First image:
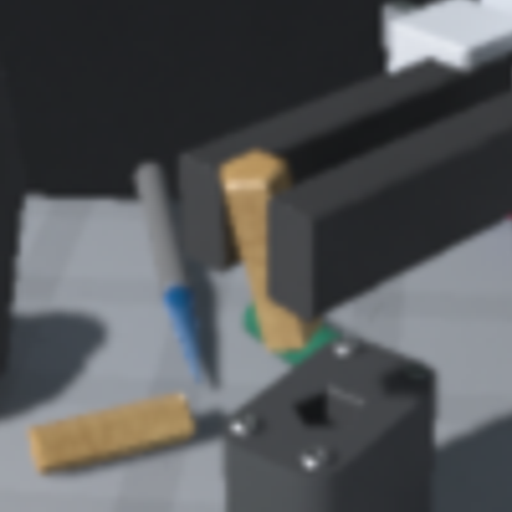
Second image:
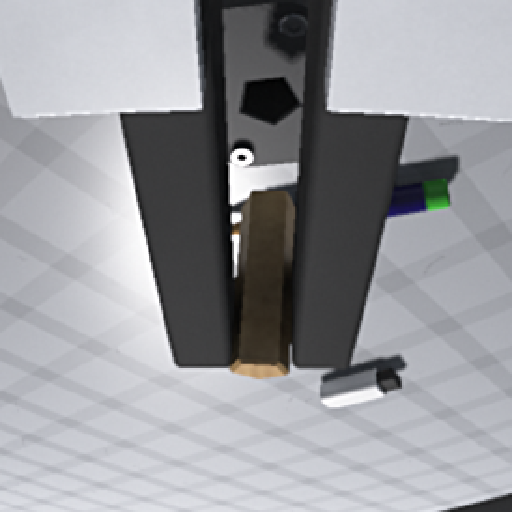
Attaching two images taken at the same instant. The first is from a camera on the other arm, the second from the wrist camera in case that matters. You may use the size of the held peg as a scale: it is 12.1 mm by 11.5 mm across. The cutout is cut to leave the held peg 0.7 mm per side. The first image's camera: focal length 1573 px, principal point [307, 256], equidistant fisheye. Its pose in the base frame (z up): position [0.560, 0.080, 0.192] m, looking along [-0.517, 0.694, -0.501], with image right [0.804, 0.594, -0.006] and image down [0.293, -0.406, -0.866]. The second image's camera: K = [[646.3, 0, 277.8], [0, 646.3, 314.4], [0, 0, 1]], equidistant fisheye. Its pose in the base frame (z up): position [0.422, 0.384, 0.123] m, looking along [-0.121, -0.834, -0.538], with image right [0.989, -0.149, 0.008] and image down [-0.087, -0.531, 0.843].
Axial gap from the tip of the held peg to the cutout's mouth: 22.5 mm
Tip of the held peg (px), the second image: [269, 201]
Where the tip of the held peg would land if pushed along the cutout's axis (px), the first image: [291, 429]
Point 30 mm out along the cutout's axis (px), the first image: [327, 282]
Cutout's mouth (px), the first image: [327, 408]
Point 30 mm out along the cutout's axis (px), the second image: [268, 194]
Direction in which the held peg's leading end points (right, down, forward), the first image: [0.18, 0.80, 0.57]
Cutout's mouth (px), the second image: [269, 100]
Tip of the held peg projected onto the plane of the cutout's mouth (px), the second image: [269, 133]

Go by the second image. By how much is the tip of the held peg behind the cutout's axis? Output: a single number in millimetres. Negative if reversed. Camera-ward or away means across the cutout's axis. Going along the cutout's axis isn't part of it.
10.1

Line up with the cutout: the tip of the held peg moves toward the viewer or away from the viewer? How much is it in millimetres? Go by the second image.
10.1 mm toward
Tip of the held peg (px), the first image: [290, 335]

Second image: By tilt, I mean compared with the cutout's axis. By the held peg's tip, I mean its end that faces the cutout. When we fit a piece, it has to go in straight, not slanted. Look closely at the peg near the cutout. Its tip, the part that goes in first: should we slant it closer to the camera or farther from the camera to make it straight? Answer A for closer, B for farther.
B

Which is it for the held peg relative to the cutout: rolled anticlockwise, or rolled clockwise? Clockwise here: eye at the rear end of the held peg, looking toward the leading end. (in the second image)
Clockwise

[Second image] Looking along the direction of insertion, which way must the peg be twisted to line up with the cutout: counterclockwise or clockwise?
counterclockwise

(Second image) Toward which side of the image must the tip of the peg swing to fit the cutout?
Left

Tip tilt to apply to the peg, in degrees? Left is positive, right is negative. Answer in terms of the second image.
+3°

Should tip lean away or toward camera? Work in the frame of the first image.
toward

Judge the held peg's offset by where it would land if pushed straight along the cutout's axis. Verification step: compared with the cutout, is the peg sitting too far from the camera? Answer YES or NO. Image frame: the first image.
NO

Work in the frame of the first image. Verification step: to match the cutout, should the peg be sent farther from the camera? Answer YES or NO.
YES
